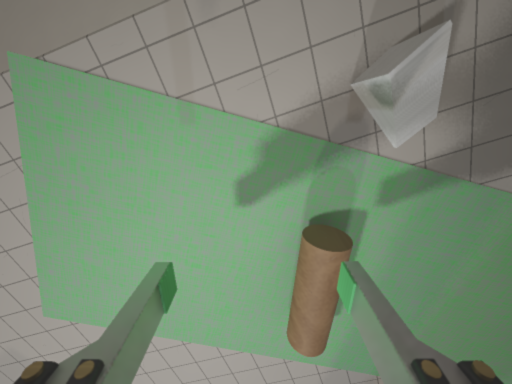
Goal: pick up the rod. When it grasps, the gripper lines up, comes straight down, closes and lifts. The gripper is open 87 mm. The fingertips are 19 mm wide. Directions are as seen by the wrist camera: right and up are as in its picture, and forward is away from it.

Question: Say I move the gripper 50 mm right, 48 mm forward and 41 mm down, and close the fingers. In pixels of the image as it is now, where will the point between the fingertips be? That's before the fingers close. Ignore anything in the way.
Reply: (322, 304)

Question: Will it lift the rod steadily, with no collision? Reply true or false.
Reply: false

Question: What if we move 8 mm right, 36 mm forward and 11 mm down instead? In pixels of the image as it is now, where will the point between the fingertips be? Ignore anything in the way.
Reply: (267, 270)

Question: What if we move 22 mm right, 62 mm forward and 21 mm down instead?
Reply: (282, 271)
